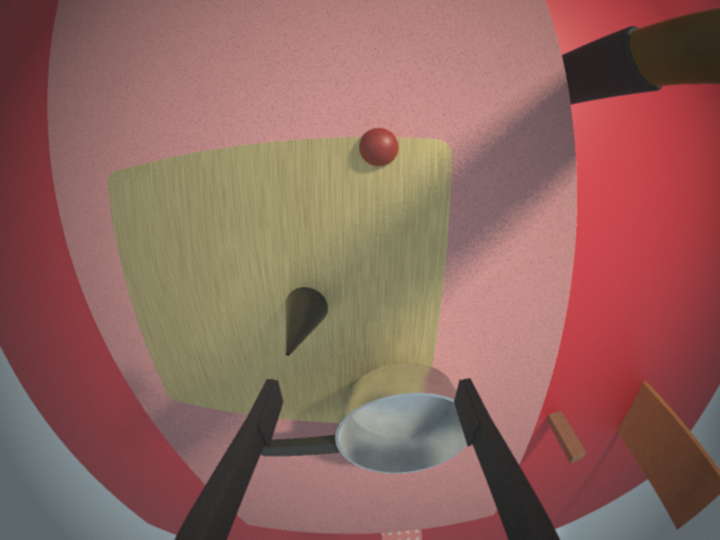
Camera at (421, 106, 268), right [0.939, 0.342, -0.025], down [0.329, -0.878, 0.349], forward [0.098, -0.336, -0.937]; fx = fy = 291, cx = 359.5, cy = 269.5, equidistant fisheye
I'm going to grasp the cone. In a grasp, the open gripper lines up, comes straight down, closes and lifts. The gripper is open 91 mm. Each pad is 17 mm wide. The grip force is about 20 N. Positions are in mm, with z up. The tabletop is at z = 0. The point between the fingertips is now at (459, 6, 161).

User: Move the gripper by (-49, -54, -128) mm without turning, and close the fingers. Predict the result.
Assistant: It's held firmly, and lifts cleanly.

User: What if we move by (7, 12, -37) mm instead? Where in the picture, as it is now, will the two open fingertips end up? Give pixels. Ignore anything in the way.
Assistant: (310, 339) and (460, 337)

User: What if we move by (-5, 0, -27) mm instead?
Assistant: (284, 357) and (438, 357)

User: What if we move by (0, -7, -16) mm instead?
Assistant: (285, 379) and (443, 379)

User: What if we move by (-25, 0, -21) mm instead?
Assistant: (249, 351) and (408, 355)
